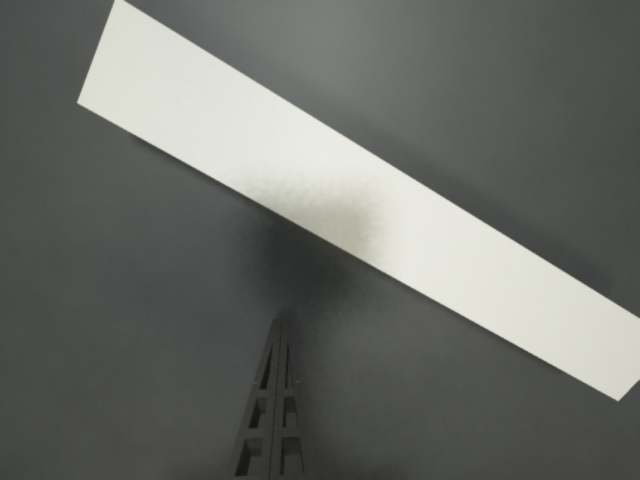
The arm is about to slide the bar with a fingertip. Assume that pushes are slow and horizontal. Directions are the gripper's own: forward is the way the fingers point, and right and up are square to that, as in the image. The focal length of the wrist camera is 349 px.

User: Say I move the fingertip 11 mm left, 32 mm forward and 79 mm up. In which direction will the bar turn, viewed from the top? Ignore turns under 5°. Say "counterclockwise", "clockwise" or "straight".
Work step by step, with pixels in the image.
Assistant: The push goes from [282, 322] to [232, 52].
In the image, it goes mostly up.
The center of mass is at [402, 225]. Projected to the push's height, it's at [405, 228].
The push's line passes left of the center of mass.
Pushing up, left of the center of mass, turns it clockwise.
Answer: clockwise

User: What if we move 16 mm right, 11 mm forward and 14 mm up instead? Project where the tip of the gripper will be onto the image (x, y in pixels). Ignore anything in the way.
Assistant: [327, 273]
